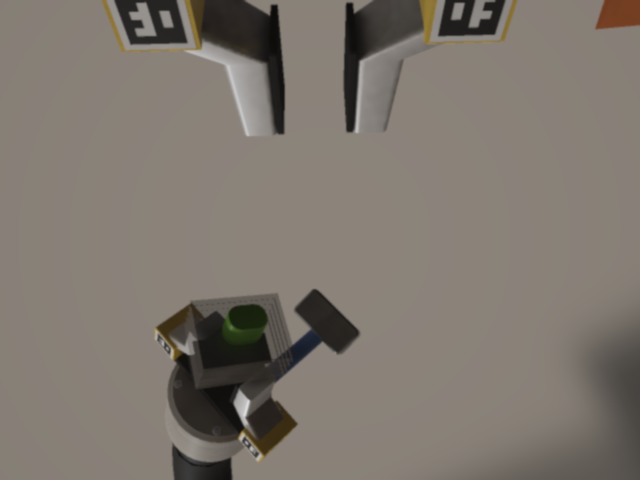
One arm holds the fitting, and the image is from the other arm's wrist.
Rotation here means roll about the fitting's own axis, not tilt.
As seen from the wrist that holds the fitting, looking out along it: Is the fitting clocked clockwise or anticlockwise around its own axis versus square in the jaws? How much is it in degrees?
Anticlockwise, 29°
